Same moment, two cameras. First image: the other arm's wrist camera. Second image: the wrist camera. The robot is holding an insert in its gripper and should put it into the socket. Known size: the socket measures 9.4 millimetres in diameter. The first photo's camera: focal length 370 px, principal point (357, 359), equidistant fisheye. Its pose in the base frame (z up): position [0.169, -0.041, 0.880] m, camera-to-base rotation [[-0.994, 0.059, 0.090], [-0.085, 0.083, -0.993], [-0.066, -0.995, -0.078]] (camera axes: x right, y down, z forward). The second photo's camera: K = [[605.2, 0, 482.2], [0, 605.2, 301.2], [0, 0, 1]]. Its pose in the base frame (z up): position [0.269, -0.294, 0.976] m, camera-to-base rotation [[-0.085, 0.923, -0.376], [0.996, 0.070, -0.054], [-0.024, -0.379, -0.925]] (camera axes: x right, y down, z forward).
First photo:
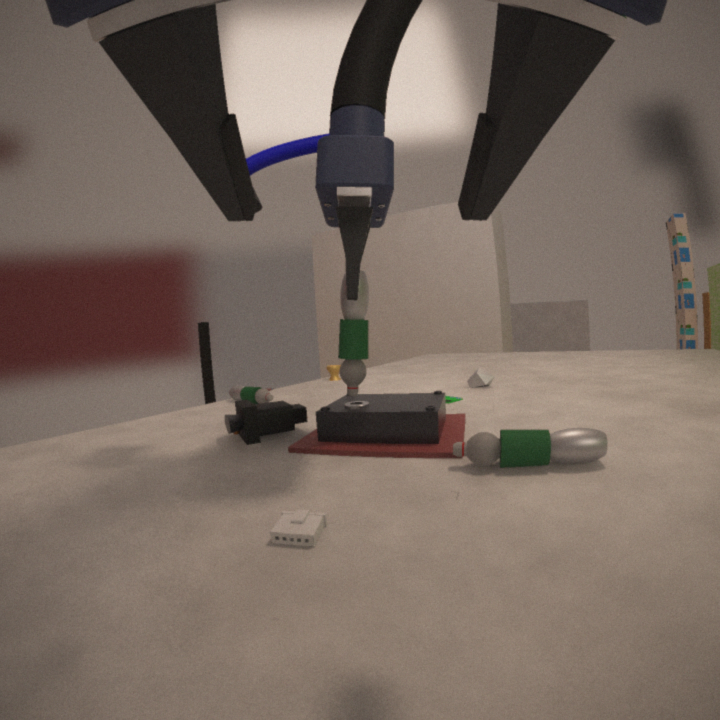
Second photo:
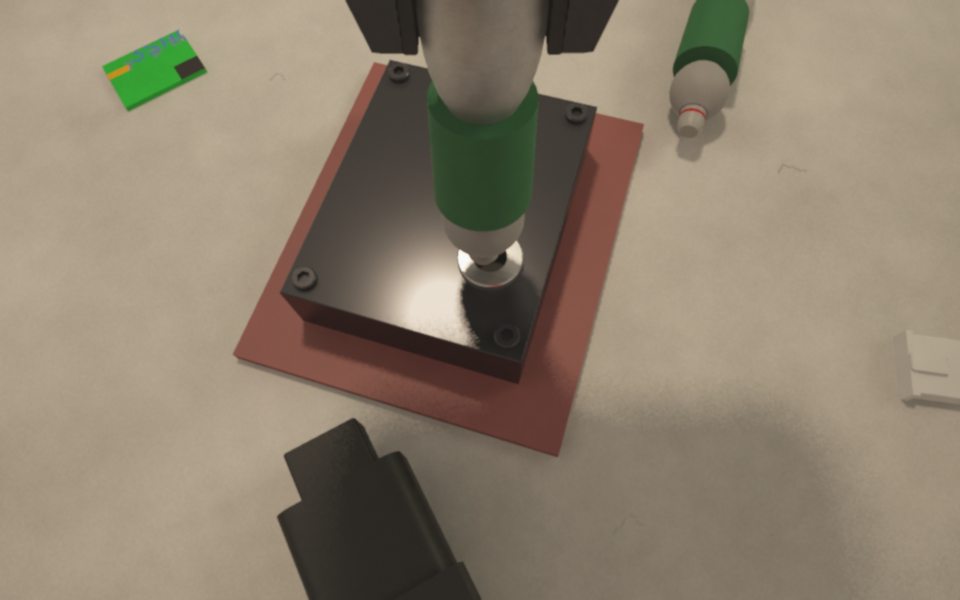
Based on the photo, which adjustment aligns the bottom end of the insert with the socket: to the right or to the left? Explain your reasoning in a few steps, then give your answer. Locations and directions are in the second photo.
Tip at (483, 255), socket at (490, 256)
Gap along the axis ≈ 5.9 mm
Pushed straight in, it lands at (483, 264)
Its miss has a component of 6.8 px to the left
Scale that way ≈ 3.7 px/mm
Offset = 6.8 / 3.7 = 1.8 mm
=> right
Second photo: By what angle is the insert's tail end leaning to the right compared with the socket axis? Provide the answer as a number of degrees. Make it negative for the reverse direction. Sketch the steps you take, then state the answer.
Tip at (483, 255)
50 mm back along its center line: (482, 114)
If it were straight, that would be at (476, 133)
The difference has a component of 6.5 px to the right
At about 5.38 px/mm, that's 6.5 / 5.38 = 1.2 mm
Its tail end leans asin(1.2 / 50) = 1° that way, so its tip points to the left
=> 1
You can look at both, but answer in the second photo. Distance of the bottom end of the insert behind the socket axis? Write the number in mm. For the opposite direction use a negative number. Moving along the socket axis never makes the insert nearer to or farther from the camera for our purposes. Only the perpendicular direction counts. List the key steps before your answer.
The second photo: tip at (483, 255), socket at (490, 256)
The first photo: tip at (352, 395), socket at (356, 403)
Let g be the gap along the axis, d the offset away from the second photo's camera, and s the offset to the right in the second photo
s ≈ -1.9 mm
In the second photo it looks 0.3 mm out along the axis: 0.45 g + 0.89 d + 0.01 s = 0.3
In the first photo it looks 6.1 mm out along the axis: 0.98 g - 0.19 s = 6.1
Solving: g = 5.9 mm, d = -2.6 mm
=> -2.6
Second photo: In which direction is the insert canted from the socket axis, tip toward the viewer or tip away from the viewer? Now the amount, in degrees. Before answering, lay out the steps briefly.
If it were straight, the insert would be seen about 27° from end-on
It's seen about 32° from end-on
Its tail end leans 32 - 27 = 5° away from the viewer, so its tip points toward the viewer
=> 5° toward
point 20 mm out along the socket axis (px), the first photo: (354, 375)
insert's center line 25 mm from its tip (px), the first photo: (353, 360)
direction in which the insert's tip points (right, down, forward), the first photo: [-0.02, 0.99, 0.10]
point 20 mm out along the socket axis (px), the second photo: (489, 219)
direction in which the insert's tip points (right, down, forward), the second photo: [0.00, 0.46, 0.89]
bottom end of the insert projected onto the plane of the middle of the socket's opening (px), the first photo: (353, 403)
